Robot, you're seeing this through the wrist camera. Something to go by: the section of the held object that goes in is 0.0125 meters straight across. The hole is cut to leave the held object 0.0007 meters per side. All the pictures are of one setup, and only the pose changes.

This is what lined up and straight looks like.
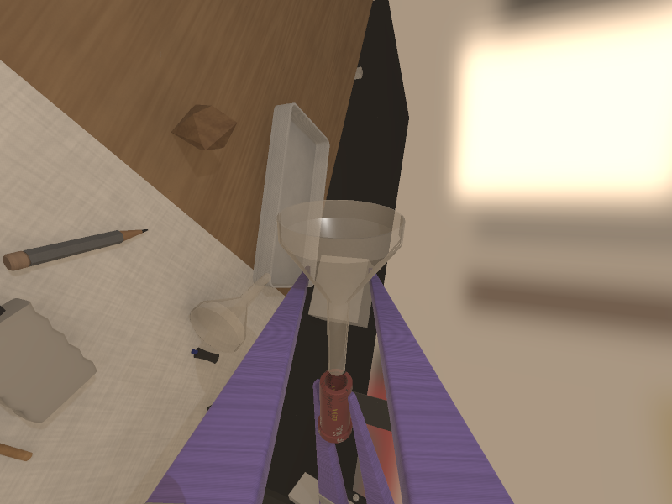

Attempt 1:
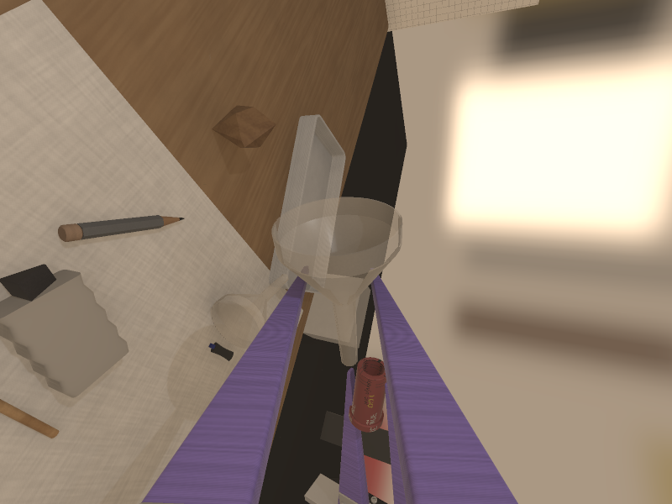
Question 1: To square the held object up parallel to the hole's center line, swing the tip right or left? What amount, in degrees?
7 degrees left
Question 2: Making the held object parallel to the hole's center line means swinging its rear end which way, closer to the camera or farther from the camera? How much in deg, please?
13 degrees farther

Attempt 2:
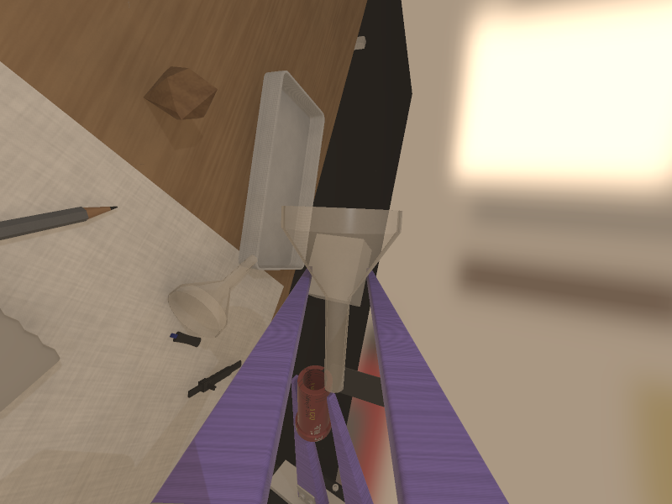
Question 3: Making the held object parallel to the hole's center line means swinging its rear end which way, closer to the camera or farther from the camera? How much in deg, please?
20 degrees closer
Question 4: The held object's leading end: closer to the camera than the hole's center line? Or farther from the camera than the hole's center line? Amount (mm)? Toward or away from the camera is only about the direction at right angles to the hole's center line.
8 mm closer

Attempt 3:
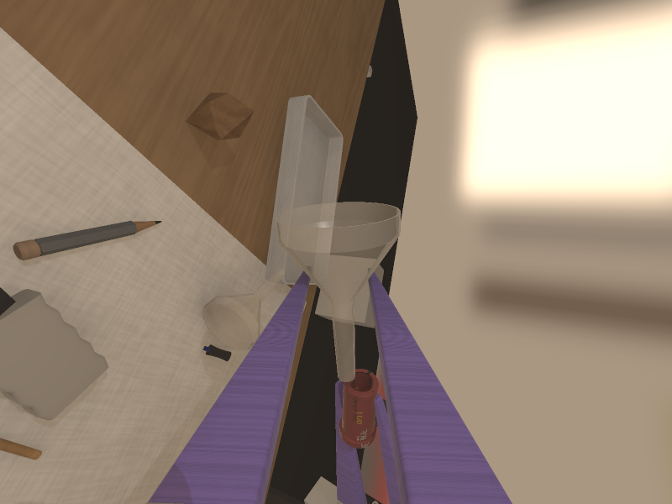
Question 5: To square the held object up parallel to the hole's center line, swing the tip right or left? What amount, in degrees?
5 degrees left
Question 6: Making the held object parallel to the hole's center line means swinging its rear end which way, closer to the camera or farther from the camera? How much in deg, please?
5 degrees closer
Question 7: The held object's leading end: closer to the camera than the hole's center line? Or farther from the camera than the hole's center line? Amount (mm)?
2 mm farther

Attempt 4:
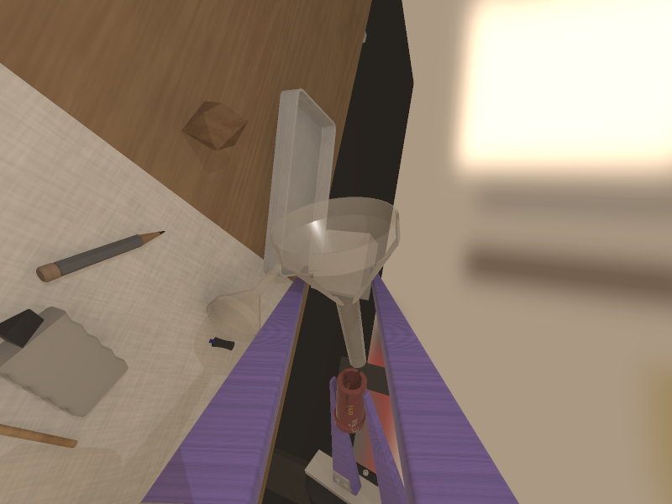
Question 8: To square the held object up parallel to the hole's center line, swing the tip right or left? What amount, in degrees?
10 degrees left
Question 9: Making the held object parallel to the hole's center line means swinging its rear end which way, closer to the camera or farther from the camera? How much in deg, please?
1 degree farther
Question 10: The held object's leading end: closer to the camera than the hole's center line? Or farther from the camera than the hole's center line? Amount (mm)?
3 mm closer

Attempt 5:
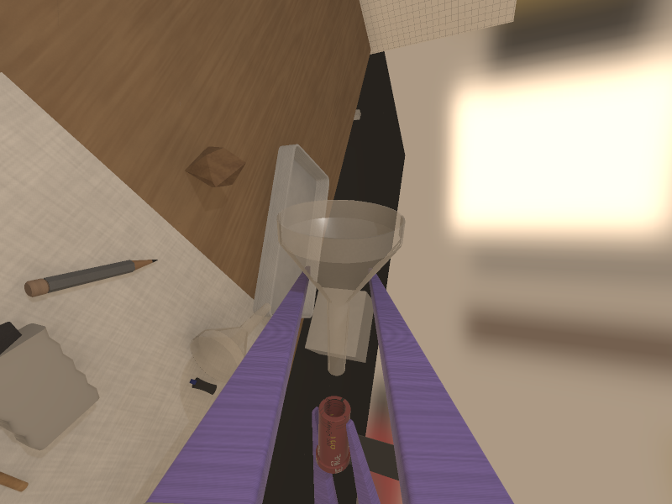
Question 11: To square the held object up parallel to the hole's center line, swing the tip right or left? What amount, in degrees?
0 degrees
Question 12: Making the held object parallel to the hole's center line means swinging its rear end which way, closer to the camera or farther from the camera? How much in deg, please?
6 degrees farther
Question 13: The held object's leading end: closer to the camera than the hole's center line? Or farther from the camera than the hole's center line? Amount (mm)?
0 mm

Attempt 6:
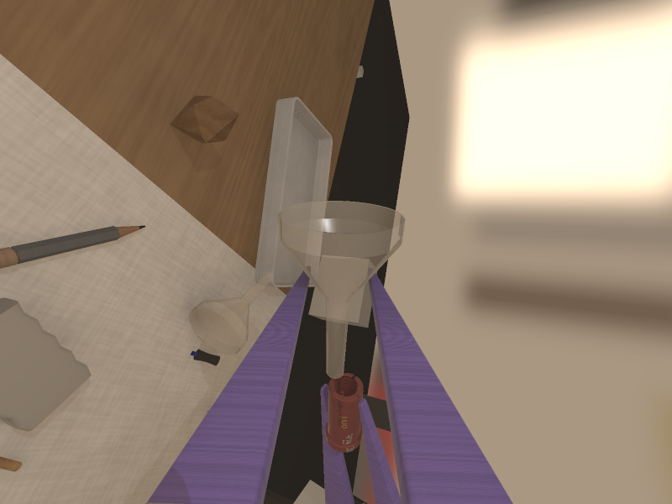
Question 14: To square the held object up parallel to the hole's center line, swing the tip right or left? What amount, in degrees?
1 degree right
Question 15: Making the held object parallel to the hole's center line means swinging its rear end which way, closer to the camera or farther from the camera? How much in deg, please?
3 degrees closer
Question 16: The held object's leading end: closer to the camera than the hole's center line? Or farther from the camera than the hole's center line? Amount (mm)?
7 mm farther

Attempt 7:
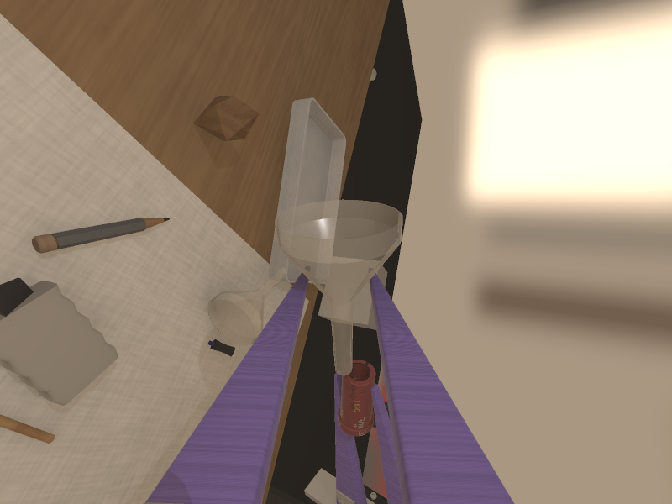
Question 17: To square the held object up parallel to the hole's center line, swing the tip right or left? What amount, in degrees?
3 degrees left
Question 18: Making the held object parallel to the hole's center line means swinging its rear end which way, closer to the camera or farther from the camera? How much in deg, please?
1 degree farther
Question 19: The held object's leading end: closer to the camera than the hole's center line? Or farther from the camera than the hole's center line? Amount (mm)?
1 mm farther
